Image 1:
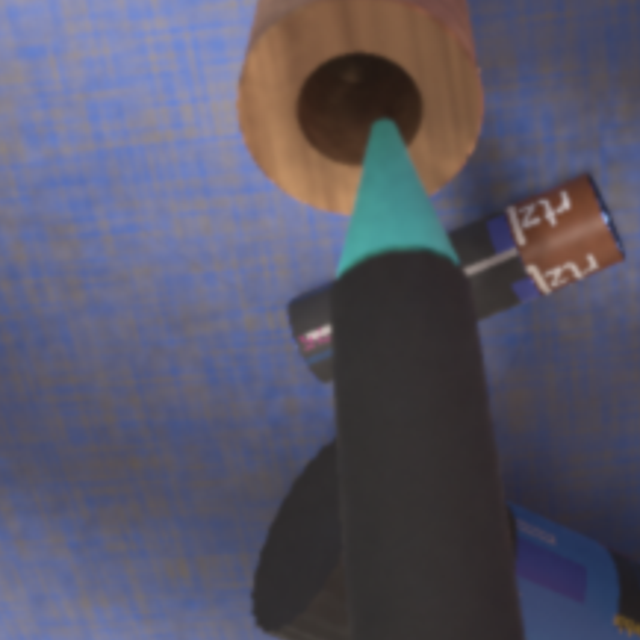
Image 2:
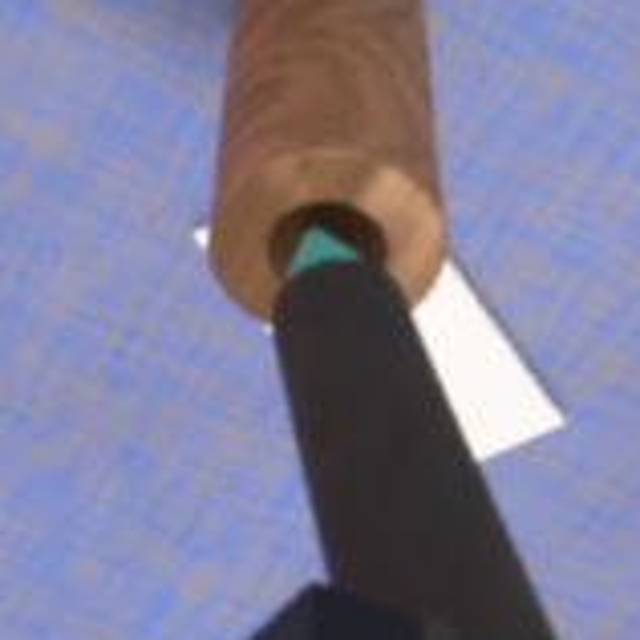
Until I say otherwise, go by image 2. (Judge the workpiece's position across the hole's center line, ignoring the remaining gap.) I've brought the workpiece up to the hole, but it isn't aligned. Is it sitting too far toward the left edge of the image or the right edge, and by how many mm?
The left edge, 1.2 mm
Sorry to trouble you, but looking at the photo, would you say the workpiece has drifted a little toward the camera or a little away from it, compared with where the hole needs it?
toward
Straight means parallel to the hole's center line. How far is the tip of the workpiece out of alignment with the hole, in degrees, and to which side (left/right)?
6 degrees, left
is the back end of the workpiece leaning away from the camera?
no
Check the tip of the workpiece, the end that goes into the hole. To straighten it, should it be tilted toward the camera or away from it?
Toward the camera
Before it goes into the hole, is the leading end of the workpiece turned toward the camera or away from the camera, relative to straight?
away
